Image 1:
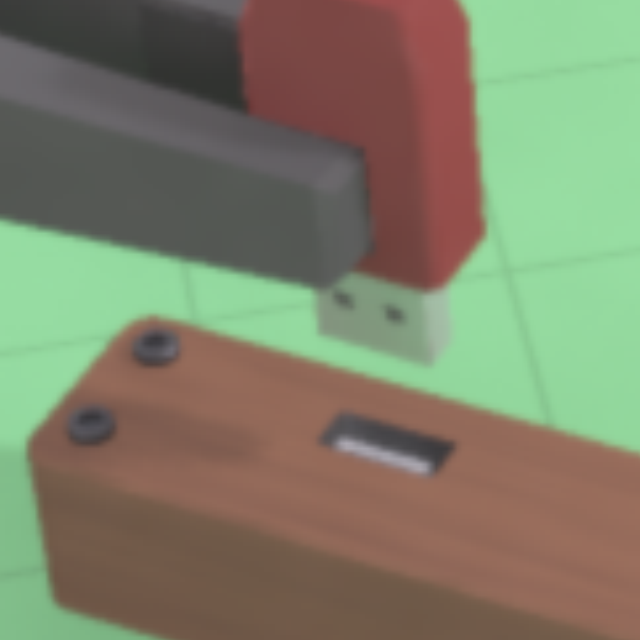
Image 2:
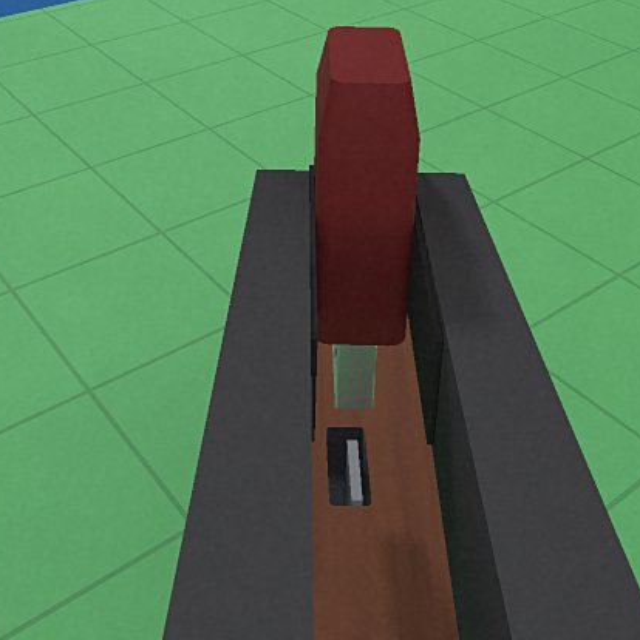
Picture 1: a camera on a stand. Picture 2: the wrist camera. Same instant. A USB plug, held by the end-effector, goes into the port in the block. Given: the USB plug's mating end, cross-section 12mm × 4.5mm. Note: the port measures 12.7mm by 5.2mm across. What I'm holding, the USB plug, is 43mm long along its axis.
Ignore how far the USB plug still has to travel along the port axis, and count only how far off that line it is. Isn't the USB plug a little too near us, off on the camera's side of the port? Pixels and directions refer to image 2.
No
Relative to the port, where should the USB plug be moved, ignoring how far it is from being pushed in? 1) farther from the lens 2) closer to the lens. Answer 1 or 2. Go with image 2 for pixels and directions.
2
